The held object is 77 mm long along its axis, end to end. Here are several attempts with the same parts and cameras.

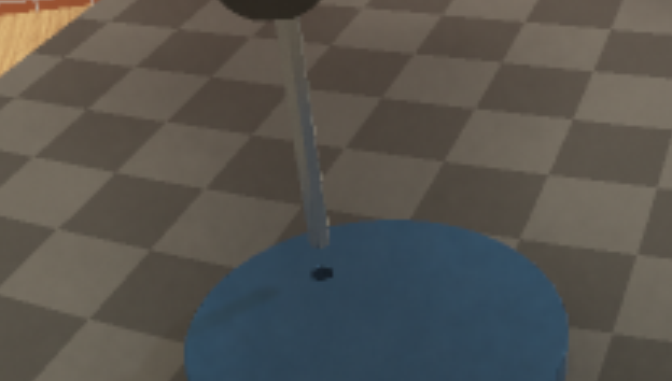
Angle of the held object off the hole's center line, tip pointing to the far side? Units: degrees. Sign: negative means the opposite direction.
11
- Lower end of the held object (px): (320, 242)
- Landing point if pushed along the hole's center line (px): (323, 268)
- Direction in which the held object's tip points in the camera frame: [0.11, 0.83, 0.55]

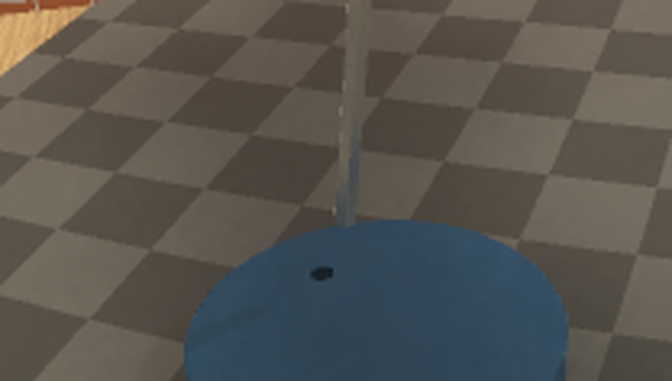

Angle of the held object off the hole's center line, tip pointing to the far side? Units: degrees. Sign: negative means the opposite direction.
4
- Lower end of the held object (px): (344, 222)
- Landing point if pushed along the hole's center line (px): (349, 269)
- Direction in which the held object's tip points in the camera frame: [-0.03, 0.90, 0.44]
